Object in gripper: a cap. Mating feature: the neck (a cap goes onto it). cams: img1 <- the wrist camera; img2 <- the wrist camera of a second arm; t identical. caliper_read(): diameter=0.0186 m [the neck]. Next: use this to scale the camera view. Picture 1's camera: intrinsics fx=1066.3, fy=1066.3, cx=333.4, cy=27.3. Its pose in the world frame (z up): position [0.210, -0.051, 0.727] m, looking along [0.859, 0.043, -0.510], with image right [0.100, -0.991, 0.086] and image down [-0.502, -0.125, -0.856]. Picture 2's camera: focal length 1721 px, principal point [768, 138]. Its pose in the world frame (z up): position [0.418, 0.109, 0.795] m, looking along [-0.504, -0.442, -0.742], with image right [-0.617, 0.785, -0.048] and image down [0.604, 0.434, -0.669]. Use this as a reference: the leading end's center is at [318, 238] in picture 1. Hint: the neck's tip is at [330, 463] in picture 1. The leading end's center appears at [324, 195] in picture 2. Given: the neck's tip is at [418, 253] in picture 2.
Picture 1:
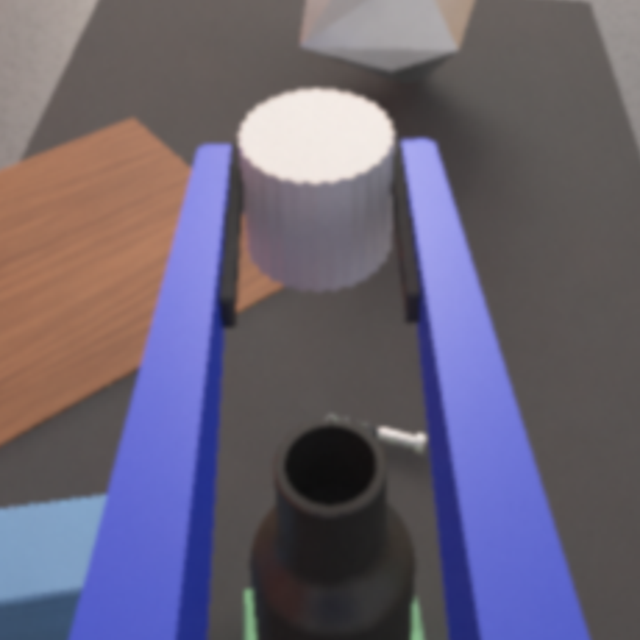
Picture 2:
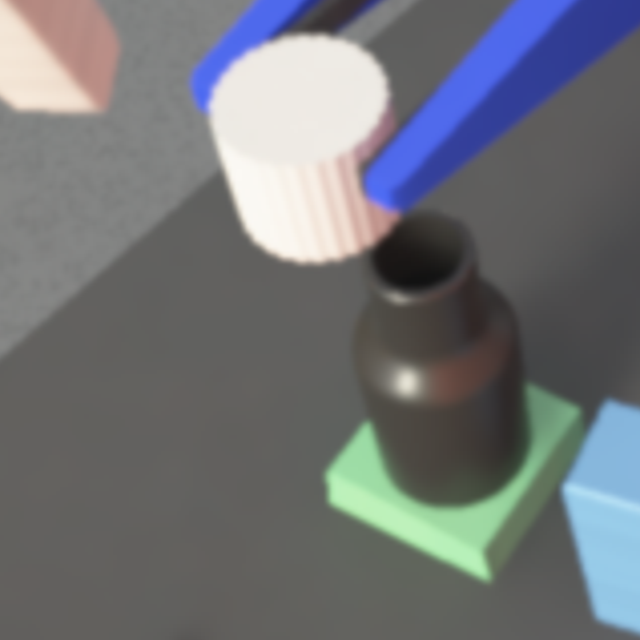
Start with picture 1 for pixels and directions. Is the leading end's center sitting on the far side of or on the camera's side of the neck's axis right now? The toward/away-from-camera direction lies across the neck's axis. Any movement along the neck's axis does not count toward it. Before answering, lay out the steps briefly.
Picture 1: leading end at [318, 238], neck at [330, 463]
Picture 2: leading end at [324, 195], neck at [418, 253]
Let g be the gap along the axis, d the offset away from picture 1's camera, and s the offset to the right in picture 1
s ≈ -1.0 mm
In picture 1 it looks 33.2 mm out along the axis: 0.6 g + 0.8 d = 33.2
In picture 2 it looks 10.8 mm out along the axis: 0.59 g - 0.54 d + 0.59 s = 10.8
Solving: g = 34.0 mm, d = 16.0 mm
Answer: far side
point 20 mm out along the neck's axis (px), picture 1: [328, 379]
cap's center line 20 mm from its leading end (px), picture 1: [316, 138]
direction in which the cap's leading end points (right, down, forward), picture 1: [0.01, 0.86, 0.52]
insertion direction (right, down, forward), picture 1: [0.01, 0.86, 0.52]
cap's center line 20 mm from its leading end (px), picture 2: [300, 103]
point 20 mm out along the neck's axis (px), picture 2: [402, 177]
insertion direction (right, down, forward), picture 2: [-0.04, 0.63, 0.77]
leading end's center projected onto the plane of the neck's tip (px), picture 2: [359, 326]
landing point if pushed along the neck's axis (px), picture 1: [322, 384]
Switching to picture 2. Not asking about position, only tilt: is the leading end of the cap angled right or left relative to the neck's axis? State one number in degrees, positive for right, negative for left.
0
